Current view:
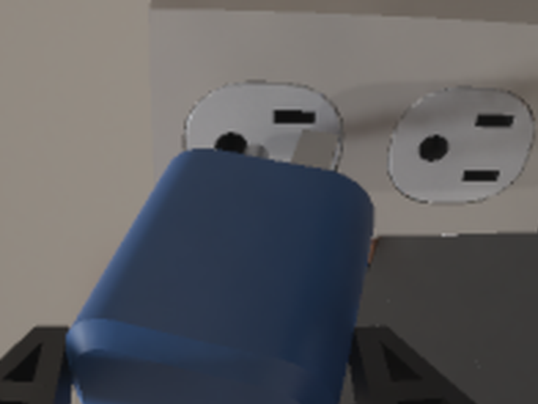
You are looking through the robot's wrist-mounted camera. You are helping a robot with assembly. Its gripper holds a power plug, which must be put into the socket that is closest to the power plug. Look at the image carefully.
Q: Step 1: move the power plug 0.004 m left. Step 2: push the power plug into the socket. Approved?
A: Not yet. Swing the power plug's back end 16.6° right and 2.6° farther from the camera, pivoting on its tip. Then make that move, and slide it straight in.
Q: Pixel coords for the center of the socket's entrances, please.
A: (263, 146)
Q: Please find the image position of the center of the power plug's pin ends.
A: (289, 159)
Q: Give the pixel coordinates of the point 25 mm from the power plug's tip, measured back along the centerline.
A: (254, 249)
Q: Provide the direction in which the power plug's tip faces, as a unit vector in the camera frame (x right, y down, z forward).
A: [0.18, -0.51, 0.84]
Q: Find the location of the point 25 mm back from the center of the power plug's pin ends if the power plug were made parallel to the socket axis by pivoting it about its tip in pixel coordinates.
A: (303, 254)
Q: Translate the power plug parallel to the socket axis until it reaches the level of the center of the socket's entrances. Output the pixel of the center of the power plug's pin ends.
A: (287, 146)
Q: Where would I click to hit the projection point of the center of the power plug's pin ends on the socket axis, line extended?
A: (264, 160)
